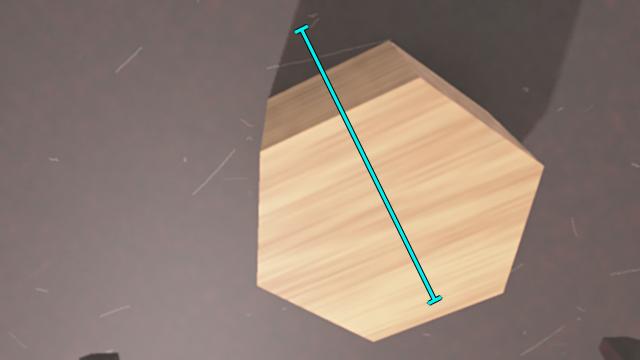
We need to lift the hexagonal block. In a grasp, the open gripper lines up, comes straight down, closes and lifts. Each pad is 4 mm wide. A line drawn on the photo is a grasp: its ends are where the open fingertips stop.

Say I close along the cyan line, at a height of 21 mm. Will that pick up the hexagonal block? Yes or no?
Yes
